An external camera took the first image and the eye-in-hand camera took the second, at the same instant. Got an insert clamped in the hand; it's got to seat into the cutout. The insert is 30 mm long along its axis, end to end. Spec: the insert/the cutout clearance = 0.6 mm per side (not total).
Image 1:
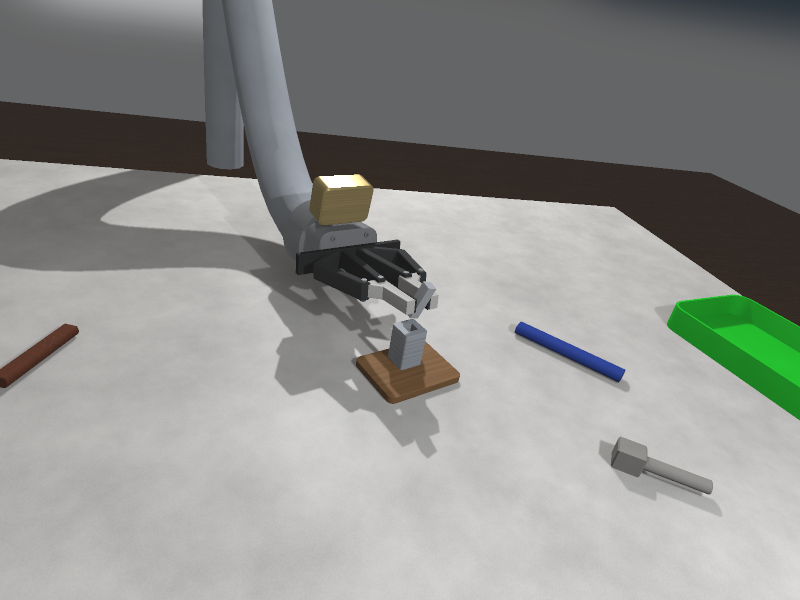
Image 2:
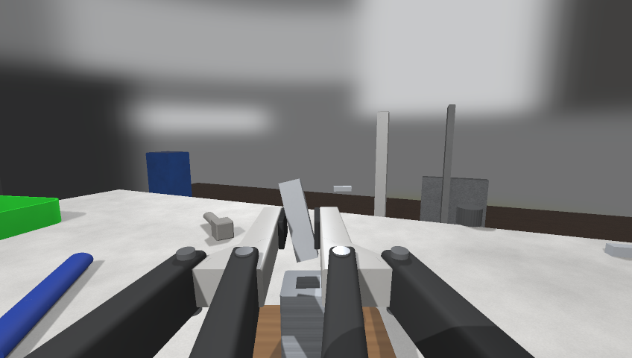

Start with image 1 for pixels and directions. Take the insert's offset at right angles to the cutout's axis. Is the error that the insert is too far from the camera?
Yes

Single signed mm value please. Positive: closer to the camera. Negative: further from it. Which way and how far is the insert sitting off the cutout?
-1

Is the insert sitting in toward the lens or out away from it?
out

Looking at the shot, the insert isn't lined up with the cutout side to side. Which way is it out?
Left

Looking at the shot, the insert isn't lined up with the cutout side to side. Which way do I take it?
Right

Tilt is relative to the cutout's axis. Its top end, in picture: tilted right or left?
right

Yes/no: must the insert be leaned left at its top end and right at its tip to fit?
yes
